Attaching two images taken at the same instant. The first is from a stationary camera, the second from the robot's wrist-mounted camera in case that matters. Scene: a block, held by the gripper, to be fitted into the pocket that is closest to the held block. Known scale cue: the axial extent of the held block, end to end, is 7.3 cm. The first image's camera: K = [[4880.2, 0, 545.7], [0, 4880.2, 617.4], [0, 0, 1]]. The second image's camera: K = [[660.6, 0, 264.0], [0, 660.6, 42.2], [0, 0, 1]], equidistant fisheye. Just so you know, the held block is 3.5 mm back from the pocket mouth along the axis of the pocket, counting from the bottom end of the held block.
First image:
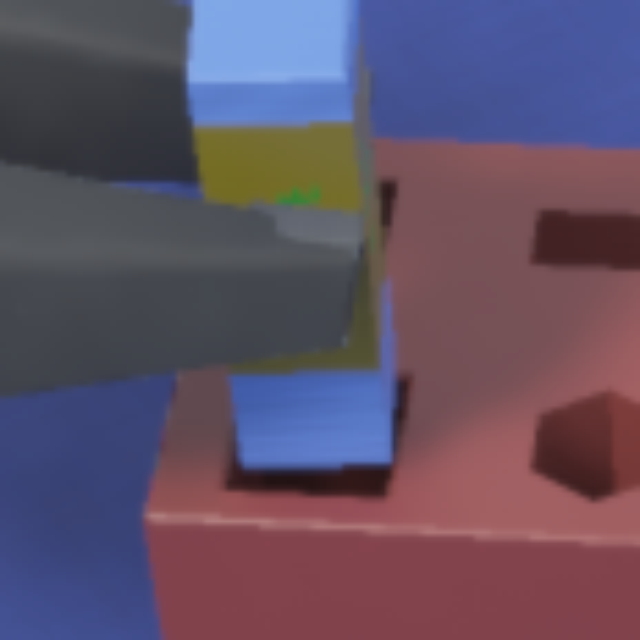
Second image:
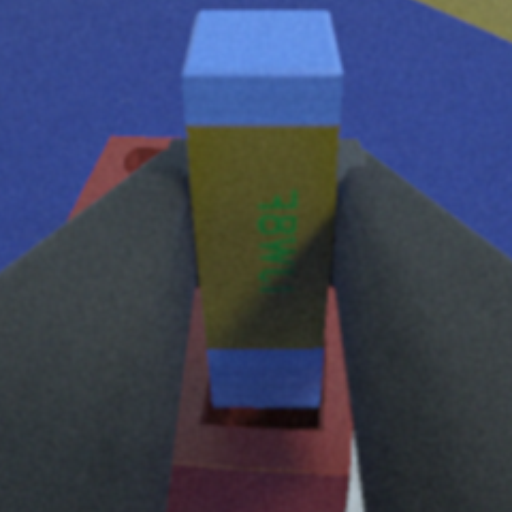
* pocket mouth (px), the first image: [317, 431]
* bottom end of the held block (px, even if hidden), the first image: [320, 414]
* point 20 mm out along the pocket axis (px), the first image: [305, 328]
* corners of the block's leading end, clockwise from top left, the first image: [256, 365], [390, 362], [385, 463], [249, 466]
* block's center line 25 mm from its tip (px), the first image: [304, 287]
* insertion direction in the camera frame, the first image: [0.05, 0.67, 0.74]
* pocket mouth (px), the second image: [266, 381]
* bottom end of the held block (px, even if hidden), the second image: [266, 368]
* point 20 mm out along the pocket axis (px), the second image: [261, 319]
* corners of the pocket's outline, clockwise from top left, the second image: [220, 338], [323, 342], [319, 428], [204, 421]
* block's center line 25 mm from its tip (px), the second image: [265, 286]
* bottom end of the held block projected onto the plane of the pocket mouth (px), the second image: [266, 378]
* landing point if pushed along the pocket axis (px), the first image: [322, 431]
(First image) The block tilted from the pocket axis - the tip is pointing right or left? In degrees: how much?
0°
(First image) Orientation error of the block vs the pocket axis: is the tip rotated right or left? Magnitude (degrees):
0°
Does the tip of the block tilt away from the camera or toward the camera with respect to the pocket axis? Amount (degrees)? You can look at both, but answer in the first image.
away, 2°
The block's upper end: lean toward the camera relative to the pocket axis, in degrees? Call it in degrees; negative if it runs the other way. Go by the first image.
2
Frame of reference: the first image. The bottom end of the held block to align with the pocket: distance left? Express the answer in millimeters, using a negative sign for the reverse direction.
0.7
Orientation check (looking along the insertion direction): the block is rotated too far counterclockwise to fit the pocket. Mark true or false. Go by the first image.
True
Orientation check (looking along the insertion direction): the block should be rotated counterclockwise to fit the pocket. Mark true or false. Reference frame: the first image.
False
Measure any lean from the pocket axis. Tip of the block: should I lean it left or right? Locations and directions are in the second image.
Right.
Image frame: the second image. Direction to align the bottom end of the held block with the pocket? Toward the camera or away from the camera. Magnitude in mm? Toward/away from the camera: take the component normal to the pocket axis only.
toward, 0.7 mm
